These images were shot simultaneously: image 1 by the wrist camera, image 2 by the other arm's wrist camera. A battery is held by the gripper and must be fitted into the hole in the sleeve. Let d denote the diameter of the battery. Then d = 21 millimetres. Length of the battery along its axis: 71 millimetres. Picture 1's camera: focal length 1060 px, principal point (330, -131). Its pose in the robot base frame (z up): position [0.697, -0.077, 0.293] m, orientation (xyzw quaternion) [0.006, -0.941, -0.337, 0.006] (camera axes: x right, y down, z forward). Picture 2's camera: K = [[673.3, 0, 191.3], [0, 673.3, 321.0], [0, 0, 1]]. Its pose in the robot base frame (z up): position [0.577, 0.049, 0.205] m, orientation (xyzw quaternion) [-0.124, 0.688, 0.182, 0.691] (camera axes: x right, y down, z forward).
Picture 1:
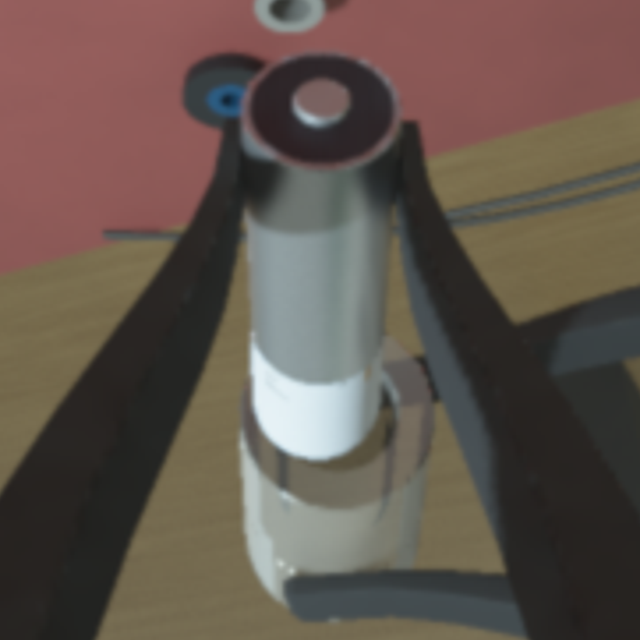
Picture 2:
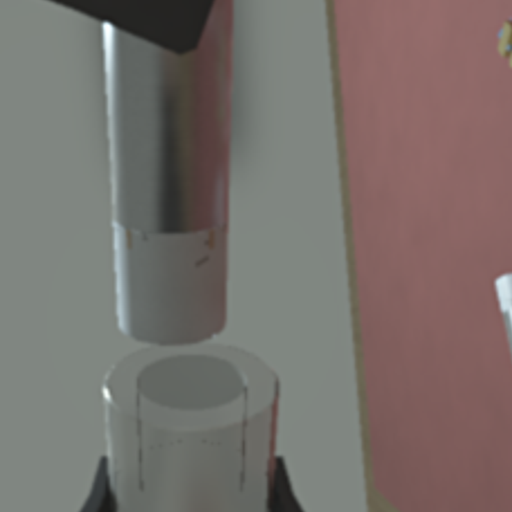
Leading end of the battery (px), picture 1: (317, 395)
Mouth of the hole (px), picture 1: (337, 407)
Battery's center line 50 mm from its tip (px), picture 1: (320, 204)
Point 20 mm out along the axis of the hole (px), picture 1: (339, 343)
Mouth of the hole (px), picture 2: (191, 380)
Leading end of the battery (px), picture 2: (172, 322)
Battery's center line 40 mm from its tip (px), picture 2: (169, 110)
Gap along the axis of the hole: 11 mm
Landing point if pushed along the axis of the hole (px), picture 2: (173, 371)
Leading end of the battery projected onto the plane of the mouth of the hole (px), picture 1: (316, 428)
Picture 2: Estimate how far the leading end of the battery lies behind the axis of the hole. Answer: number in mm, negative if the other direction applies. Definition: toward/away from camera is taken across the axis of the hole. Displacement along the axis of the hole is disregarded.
4
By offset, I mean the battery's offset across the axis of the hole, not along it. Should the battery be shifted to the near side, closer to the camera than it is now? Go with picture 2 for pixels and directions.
Yes
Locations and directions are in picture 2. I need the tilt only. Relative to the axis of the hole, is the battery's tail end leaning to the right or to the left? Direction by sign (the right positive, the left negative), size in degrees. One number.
0
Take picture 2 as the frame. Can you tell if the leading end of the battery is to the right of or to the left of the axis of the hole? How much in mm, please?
Left, 4 mm
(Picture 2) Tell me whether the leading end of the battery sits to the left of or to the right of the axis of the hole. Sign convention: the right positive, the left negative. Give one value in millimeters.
-4
